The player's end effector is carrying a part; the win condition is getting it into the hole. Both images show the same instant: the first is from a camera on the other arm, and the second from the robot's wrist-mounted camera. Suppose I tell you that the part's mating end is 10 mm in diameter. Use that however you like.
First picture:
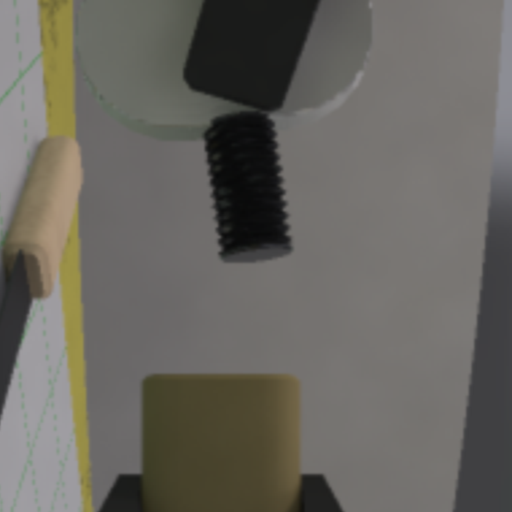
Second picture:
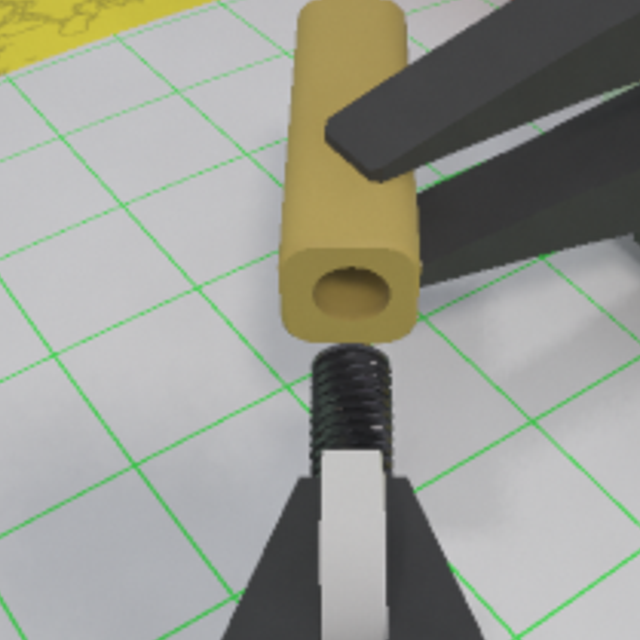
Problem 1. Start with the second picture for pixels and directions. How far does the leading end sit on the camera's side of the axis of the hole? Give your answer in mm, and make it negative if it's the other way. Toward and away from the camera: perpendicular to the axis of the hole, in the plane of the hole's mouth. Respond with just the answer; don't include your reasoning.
4.1

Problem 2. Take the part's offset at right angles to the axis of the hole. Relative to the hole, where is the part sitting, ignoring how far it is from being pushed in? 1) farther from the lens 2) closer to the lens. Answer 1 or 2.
2

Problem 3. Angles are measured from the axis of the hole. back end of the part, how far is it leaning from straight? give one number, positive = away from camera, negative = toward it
+7.4°

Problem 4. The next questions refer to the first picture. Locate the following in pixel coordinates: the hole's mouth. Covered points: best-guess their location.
[225, 378]

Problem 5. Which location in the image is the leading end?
[256, 256]

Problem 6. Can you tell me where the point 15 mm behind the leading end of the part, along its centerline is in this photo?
[241, 145]

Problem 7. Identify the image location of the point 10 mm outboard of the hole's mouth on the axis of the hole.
[225, 300]

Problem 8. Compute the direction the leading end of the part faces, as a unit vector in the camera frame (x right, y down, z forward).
[0.13, 0.99, 0.04]

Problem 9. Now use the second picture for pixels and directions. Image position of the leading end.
[351, 363]

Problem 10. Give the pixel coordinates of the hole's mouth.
[351, 295]

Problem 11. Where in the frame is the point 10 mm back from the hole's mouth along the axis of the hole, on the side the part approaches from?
[351, 350]

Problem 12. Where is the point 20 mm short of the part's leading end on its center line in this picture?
[352, 511]

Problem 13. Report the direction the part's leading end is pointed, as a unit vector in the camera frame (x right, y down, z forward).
[-0.02, -0.87, 0.50]

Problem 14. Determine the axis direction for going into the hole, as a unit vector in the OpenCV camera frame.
[-0.01, -0.80, 0.60]

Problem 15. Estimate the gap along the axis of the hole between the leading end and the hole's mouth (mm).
15.8

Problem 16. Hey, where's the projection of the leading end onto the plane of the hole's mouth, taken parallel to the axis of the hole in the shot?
[351, 273]

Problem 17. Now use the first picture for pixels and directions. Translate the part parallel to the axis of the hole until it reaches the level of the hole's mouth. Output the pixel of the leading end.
[257, 378]
